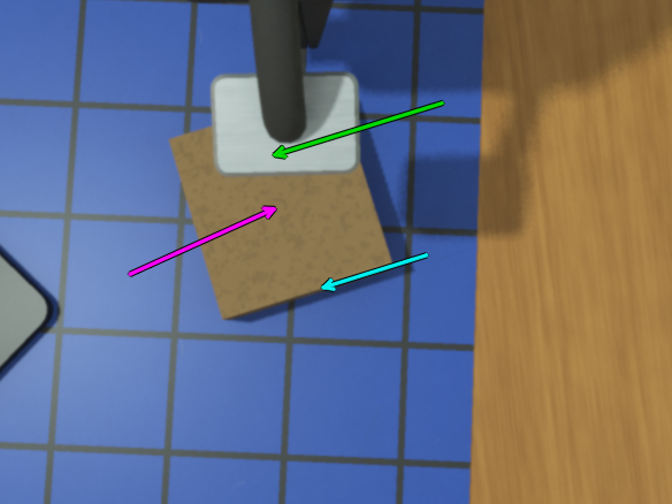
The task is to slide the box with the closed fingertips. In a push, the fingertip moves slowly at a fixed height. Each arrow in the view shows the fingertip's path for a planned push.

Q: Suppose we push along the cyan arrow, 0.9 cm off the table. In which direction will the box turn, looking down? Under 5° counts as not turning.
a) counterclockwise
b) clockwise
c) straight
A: b
